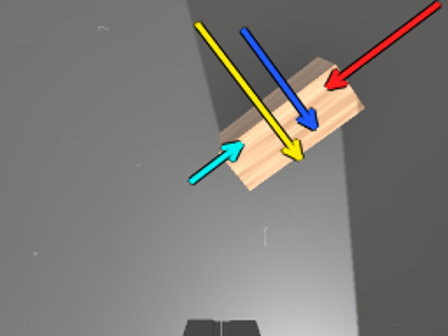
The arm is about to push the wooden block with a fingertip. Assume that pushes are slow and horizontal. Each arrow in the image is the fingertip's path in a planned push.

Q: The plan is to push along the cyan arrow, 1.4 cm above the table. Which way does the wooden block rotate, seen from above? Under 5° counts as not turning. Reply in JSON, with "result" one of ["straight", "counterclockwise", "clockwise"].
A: {"result": "straight"}
